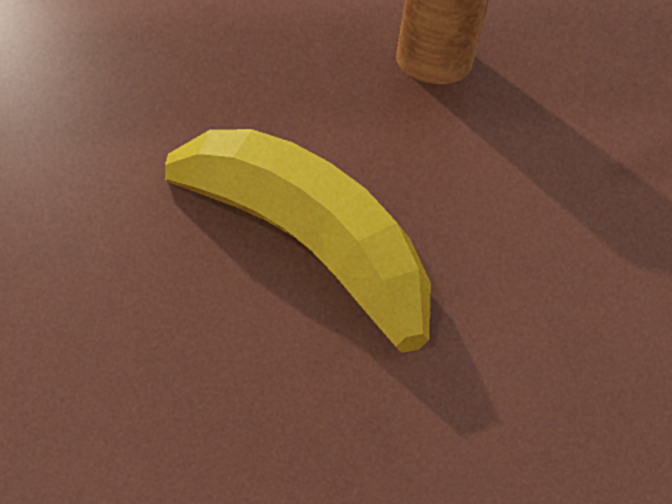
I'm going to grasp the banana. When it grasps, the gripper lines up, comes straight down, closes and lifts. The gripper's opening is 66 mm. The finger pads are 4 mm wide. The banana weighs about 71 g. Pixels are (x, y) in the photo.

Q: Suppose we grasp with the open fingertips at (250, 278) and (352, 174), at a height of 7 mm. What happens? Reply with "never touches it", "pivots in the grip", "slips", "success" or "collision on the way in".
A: success
